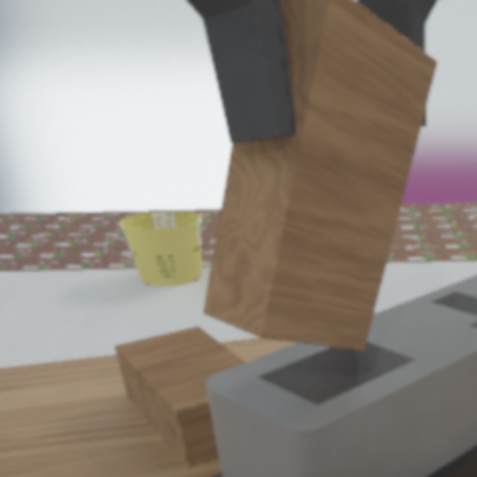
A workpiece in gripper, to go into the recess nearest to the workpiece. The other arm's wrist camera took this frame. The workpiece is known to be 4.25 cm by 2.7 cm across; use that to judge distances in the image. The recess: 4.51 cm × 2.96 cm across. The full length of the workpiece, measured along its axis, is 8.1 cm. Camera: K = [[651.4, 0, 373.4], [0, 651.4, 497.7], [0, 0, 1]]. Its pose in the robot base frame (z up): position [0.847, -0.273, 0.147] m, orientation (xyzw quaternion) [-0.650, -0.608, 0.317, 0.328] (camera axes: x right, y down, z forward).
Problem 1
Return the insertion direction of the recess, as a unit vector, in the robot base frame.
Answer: [0.00, 0.00, -1.00]
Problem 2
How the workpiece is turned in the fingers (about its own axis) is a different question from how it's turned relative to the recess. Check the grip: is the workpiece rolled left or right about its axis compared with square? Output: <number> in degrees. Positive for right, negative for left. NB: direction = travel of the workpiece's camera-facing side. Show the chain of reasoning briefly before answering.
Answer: Across its lower end, its midline runs from x=230, y=325 to x=334, y=339
Square in the fingers, that would run from x=235, y=327 to x=330, y=338
So it's rolled about 6° left
=> -6
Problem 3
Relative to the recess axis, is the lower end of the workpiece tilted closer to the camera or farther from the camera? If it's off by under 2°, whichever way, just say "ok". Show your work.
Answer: If it were straight, the workpiece would be seen about 69° from end-on
It's seen about 83° from end-on
Its top leans 83 - 69 = 14° farther from the camera, so its lower end points closer to the camera
=> Closer
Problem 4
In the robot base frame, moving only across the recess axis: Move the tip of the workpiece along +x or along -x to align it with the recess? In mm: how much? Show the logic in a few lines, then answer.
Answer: Move right ≈ 15.4 mm, along [-0.04, 1.00, 0.00]
Move farther from the camera ≈ 10.2 mm, along [-1.00, -0.04, 0.00]
x: 15.4 × -0.04 + 10.2 × -1.0 = -10.8 mm
=> 10.8 mm -x
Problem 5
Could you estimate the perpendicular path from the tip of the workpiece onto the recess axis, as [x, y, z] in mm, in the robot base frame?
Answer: [-10.8, 15.0, 0.0]
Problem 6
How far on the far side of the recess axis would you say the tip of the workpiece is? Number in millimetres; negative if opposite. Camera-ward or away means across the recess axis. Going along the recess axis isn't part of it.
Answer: -10.2
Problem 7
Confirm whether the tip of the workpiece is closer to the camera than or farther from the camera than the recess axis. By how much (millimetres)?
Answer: 10.2 mm closer
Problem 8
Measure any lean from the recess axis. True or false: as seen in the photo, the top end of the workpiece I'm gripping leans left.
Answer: False
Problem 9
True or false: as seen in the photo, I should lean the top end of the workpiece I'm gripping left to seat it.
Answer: True
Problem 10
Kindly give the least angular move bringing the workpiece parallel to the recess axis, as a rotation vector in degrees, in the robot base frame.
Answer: [17, 15, 0]
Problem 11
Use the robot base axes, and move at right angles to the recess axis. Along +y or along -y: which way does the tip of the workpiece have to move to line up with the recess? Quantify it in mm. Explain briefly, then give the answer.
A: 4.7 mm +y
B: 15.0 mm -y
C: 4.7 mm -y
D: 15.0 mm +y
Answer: Move right ≈ 15.4 mm, along [-0.04, 1.00, 0.00]
Move farther from the camera ≈ 10.2 mm, along [-1.00, -0.04, 0.00]
y: 15.4 × 1.0 + 10.2 × -0.04 = 15.0 mm
=> D
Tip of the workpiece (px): x=287, y=333
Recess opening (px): x=338, y=367
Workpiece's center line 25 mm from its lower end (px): x=305, y=248
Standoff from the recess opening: 16.8 mm
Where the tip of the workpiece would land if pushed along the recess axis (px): x=292, y=384
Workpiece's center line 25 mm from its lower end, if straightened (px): x=278, y=248
